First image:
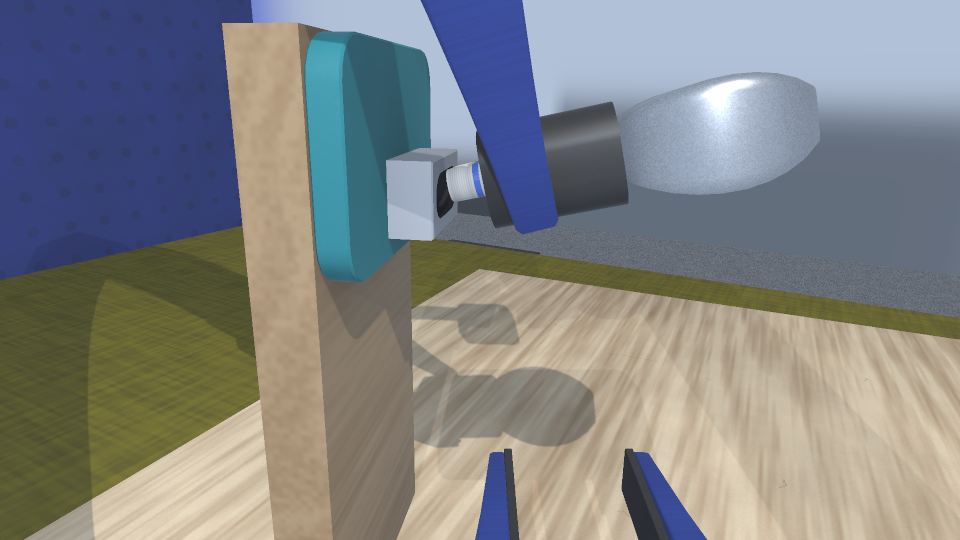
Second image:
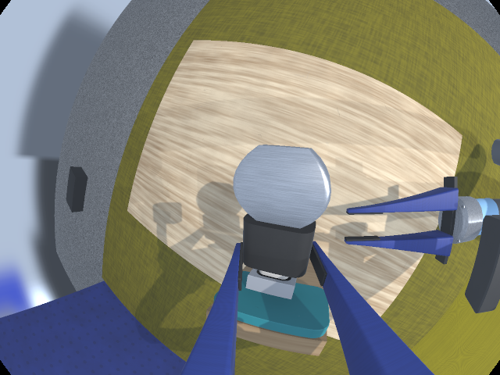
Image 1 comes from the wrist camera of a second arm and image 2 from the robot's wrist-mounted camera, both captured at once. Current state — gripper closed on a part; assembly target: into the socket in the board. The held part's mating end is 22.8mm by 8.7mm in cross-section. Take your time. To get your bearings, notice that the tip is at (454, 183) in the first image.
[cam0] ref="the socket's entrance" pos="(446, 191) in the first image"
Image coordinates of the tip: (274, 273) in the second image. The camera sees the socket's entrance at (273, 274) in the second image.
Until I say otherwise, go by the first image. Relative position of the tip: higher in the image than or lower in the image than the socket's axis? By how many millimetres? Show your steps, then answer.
Tip at (454, 183), socket at (446, 191)
Gap along the axis ≈ 2.3 mm
Pushed straight in, it lands at (446, 182)
Its miss has a component of 8.3 px toward the top of the picture
Scale that way ≈ 3.7 px/mm
Offset = 8.3 / 3.7 = 2.2 mm
So: higher, 2.2 mm

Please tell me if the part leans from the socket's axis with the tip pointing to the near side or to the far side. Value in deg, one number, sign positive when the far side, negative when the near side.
0

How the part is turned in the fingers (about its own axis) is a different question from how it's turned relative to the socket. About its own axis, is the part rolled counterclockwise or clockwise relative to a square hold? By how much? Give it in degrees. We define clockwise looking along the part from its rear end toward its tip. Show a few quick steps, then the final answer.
Across its tip, its midline runs from (451, 168) to (458, 198)
Square in the fingers, that would run from (450, 169) to (458, 196)
So it's rolled about 22° clockwise
So: clockwise, 22°

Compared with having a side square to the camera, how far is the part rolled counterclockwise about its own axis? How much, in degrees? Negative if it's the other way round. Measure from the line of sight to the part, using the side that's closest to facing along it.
+3

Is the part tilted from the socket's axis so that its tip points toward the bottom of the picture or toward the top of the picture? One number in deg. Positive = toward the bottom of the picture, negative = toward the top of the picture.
+13
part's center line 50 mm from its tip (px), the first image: (642, 145)
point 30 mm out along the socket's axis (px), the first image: (557, 195)
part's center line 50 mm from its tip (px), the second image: (281, 209)
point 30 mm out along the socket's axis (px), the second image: (281, 236)
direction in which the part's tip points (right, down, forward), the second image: [-0.03, 0.96, 0.27]
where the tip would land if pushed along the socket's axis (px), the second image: (273, 276)

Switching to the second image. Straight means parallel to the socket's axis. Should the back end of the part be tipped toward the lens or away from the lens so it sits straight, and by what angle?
Away from the lens, 13°

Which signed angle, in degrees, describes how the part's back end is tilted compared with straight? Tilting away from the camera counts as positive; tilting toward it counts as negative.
-13°
